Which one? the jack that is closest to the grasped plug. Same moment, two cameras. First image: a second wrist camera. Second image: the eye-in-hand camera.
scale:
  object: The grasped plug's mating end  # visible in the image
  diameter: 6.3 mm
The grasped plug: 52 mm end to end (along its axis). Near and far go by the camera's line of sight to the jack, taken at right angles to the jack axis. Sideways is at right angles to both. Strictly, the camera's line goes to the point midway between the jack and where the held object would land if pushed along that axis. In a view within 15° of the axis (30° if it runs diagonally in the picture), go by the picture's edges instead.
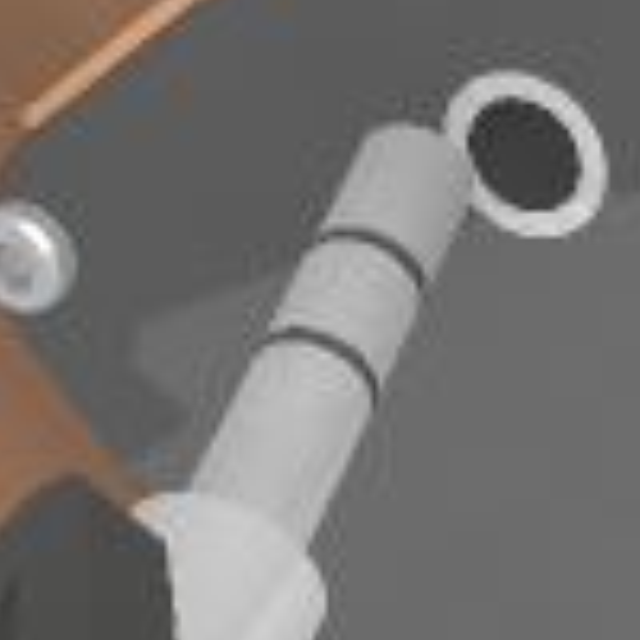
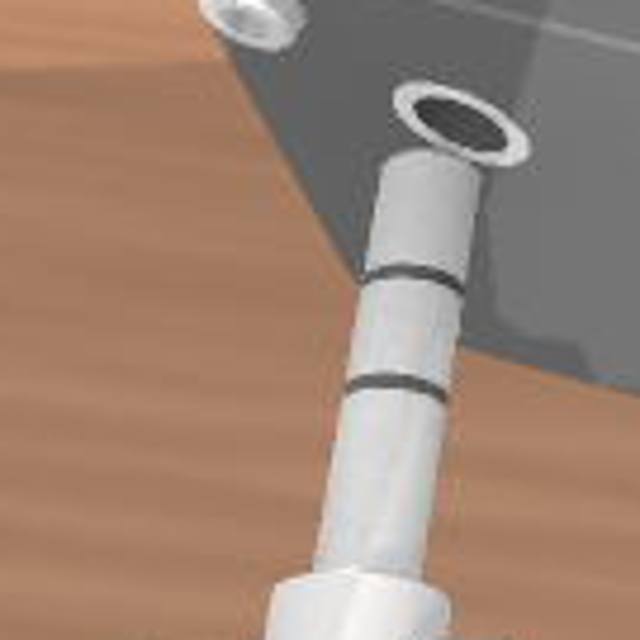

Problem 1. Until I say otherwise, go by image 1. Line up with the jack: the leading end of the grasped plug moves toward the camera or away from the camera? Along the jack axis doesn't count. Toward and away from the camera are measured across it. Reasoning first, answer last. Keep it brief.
Image 1: tip at [422, 158], jack at [524, 155]
Image 2: tip at [433, 161], jack at [461, 124]
Let g be the gap along the axis, d the offset away from image 1's camera, and s the offset downward in image 1
s ≈ -3.4 mm
In image 1 it looks 4.0 mm out along the axis: 0.61 g + 0.79 d + 0.01 s = 4.0
In image 2 it looks 3.0 mm out along the axis: 0.91 g + 0.35 d - 0.21 s = 3.0
Solving: g = 0.8 mm, d = 4.5 mm
So: Toward

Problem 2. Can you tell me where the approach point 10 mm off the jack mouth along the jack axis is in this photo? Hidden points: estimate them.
[433, 238]

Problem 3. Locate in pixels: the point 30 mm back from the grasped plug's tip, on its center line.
[221, 571]

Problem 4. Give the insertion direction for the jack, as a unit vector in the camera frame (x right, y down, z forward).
[0.52, -0.41, 0.75]

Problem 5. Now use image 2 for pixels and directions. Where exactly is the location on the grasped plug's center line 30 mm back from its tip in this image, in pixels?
[362, 599]

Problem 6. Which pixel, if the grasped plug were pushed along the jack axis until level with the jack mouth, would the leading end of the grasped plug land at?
[438, 152]

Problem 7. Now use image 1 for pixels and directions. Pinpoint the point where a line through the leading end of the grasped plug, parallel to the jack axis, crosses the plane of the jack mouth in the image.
[429, 153]

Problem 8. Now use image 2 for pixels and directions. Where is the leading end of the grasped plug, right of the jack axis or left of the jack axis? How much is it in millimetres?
Left, 0.5 mm

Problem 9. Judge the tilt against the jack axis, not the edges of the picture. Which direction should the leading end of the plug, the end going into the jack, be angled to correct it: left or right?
right

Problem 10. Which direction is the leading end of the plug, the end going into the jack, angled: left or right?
left
